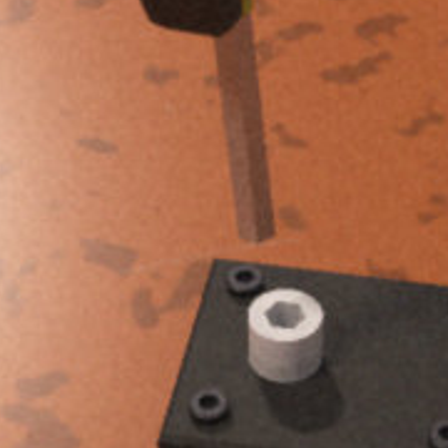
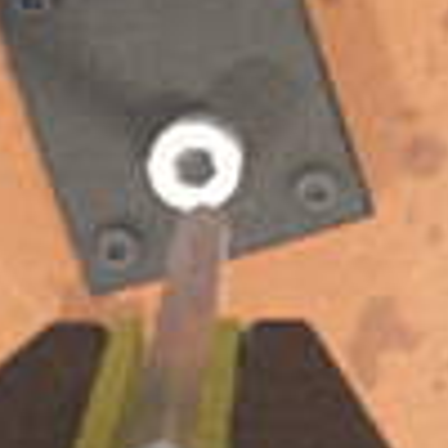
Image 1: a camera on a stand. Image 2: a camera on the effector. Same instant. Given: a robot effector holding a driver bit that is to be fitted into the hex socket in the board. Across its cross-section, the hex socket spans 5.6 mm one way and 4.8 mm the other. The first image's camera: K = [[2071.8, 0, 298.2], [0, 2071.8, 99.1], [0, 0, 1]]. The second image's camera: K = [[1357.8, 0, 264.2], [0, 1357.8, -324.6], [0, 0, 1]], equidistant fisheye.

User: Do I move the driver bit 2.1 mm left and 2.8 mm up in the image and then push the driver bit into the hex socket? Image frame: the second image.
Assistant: No. Swing the driver bit's rear end 4 degrees up in the image, pivoting on its tip. Twist it 16 degrees counterclockwise, as seen from its rear end. Then make that move, and guide it straight in.
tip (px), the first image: (256, 232)
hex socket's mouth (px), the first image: (285, 315)
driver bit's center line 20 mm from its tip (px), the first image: (241, 103)
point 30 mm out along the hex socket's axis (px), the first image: (284, 132)
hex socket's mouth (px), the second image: (194, 167)
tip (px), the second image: (203, 224)
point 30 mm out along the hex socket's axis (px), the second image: (165, 234)
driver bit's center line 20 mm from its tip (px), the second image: (192, 296)
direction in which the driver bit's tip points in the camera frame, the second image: [0.00, 0.09, 1.00]
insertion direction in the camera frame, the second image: [0.03, 0.16, 0.99]
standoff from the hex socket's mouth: 14.7 mm
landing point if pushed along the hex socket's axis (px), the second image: (214, 192)
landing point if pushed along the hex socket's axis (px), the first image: (258, 318)
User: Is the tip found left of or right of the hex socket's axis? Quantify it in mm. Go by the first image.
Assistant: 3.5 mm left
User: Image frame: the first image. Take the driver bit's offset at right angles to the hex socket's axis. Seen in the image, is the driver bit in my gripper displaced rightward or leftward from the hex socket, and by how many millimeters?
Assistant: Leftward, 3.5 mm
